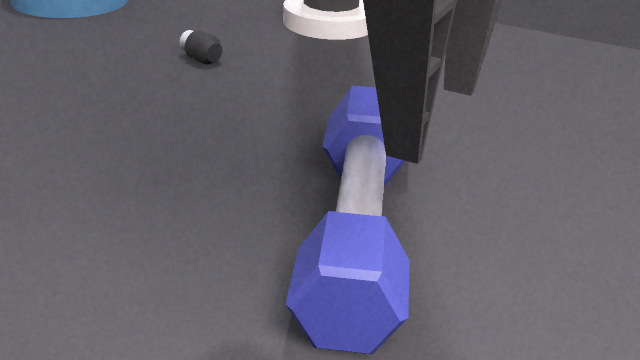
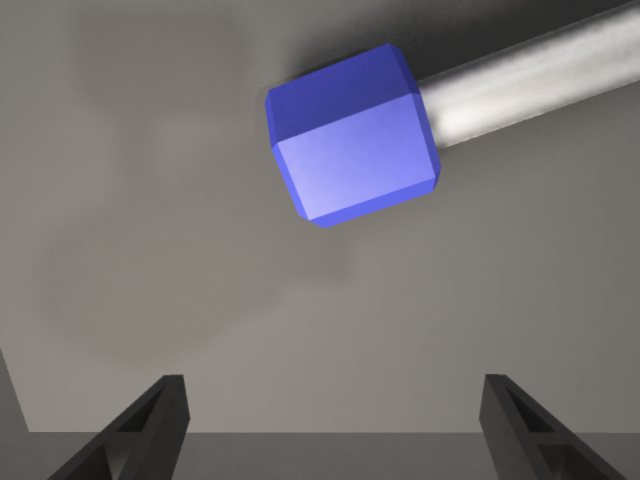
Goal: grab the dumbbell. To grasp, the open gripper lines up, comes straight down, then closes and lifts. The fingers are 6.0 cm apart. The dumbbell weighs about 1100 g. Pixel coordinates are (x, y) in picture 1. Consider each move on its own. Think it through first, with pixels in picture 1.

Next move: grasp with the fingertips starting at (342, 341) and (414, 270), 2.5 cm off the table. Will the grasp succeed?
Way in: a finger hits the dumbbell at (404, 263).
Answer: No

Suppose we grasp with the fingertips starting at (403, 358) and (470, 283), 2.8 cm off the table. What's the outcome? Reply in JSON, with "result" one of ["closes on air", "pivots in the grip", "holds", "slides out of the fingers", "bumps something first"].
Way in: clear.
Between the pads: nothing. They close 0.9 cm to the side of it.
Answer: {"result": "closes on air"}
